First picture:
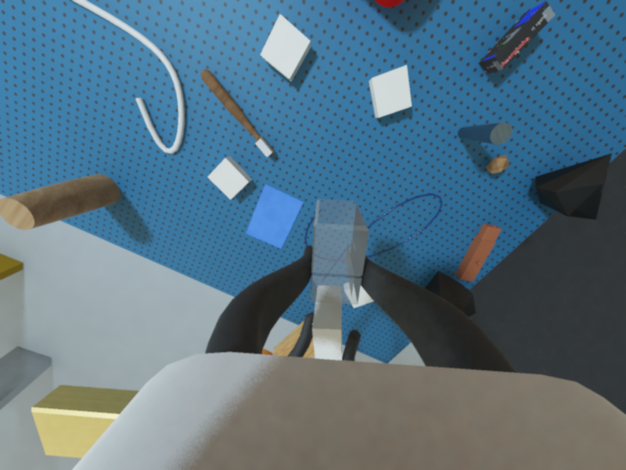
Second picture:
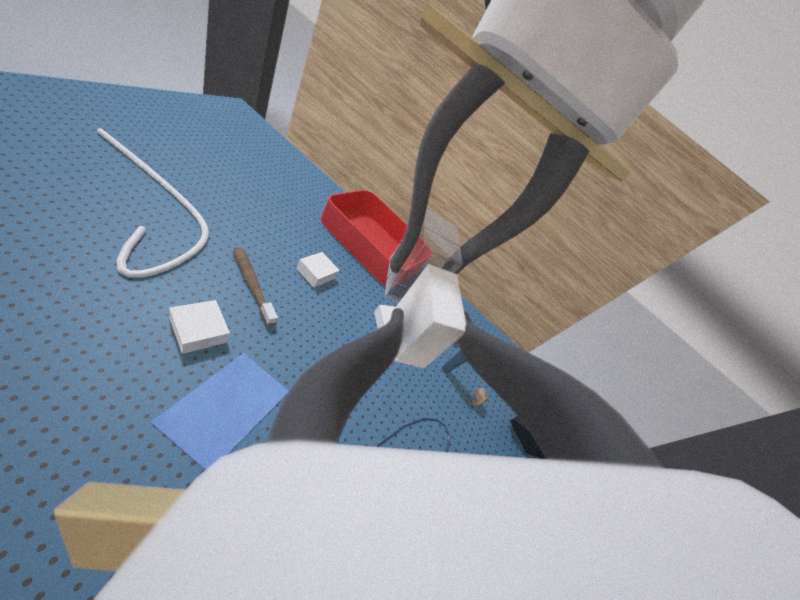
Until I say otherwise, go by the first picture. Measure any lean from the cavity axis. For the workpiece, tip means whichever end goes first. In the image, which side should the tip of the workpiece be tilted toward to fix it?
Right

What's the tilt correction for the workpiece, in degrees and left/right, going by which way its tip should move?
6° right

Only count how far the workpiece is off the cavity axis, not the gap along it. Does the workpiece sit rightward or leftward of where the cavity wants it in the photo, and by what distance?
Leftward, 1.3 mm

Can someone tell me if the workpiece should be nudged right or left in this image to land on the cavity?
It should be nudged right.

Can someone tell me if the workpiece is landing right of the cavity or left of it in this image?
It's landing left of it.

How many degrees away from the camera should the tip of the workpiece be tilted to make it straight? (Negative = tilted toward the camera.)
4°

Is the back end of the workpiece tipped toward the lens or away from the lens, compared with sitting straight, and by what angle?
Away from the lens, 4°

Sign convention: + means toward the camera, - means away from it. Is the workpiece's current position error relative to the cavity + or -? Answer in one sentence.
The error is +.

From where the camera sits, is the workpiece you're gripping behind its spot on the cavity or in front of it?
In front

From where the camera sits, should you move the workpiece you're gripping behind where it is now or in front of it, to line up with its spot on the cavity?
Behind
